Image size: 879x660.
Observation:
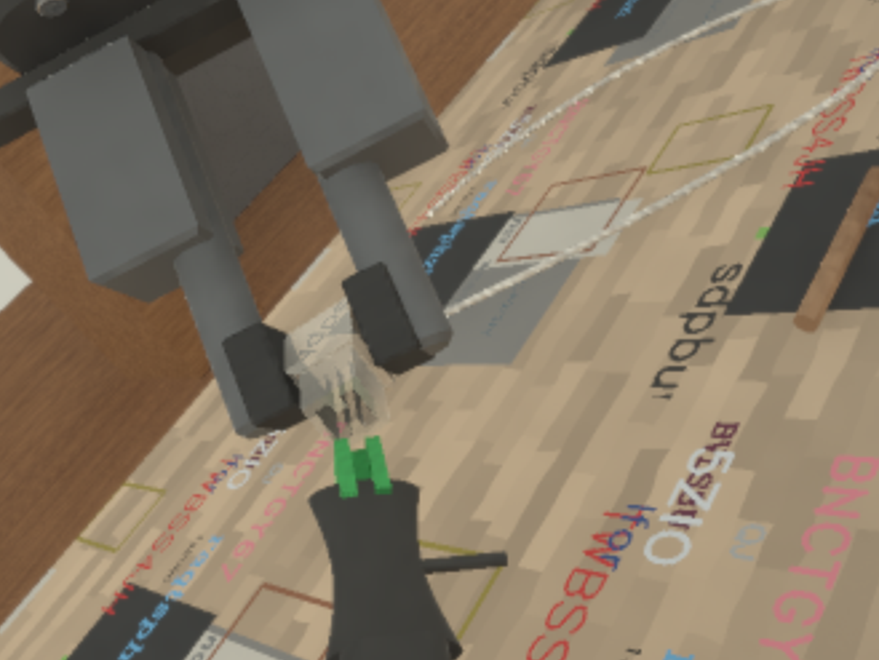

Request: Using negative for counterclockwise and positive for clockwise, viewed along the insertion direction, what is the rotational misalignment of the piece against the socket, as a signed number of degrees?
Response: +33°
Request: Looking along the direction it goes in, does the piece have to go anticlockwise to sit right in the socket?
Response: Yes
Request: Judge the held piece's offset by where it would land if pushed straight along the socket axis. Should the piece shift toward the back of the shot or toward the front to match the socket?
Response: Toward the front
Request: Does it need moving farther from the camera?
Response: No.
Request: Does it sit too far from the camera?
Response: Yes.
